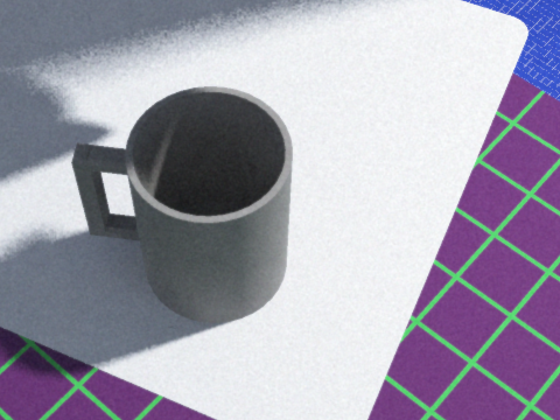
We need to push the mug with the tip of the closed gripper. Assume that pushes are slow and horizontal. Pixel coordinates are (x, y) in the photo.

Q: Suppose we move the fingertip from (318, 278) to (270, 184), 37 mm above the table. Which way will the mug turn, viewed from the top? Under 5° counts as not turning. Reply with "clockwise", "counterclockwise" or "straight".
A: counterclockwise
